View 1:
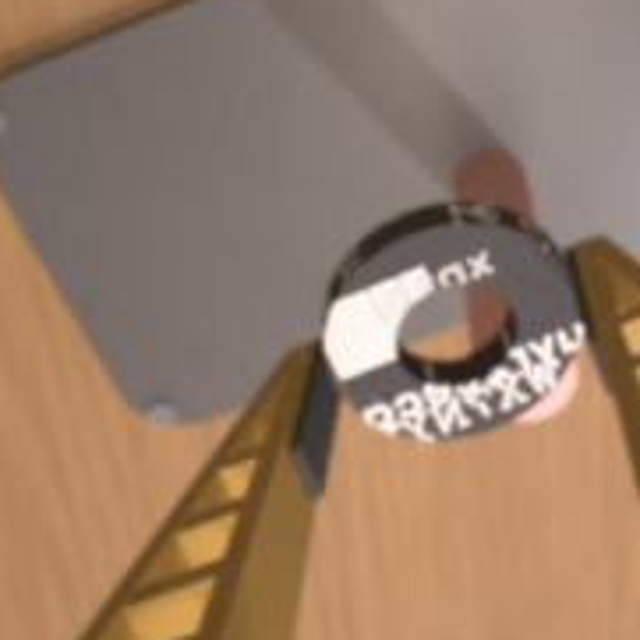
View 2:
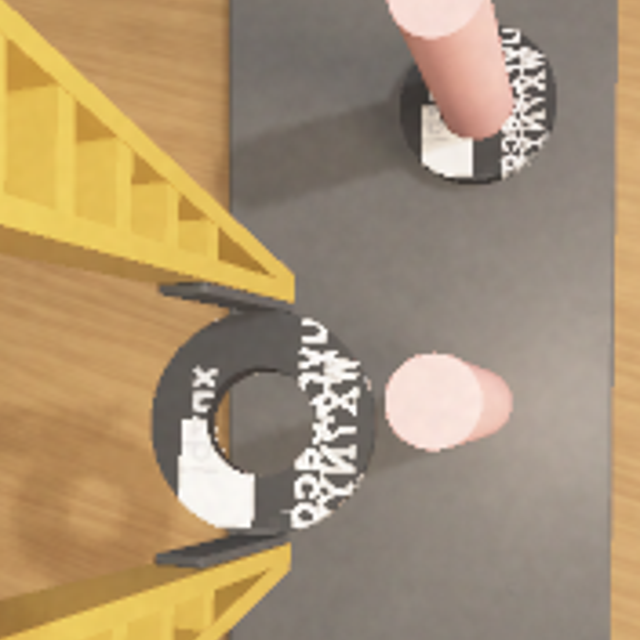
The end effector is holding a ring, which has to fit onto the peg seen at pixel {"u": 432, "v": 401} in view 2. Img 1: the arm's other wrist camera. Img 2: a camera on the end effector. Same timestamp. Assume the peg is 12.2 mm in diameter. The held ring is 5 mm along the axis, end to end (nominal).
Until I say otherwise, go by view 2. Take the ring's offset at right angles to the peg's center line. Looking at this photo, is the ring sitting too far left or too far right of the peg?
It's sitting too far left.
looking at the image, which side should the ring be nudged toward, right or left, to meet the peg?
right
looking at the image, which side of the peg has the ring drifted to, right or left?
left
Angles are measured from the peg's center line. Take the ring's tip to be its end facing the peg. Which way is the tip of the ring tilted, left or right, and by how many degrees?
Left, 7 degrees
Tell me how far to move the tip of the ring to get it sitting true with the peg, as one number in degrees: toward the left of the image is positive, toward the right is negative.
-7°
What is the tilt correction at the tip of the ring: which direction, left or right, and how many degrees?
Right, 7°
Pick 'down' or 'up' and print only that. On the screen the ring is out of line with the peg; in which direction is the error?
down
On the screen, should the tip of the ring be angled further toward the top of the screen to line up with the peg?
Yes
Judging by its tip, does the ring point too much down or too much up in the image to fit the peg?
down
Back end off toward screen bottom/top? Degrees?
Toward screen top, 5°
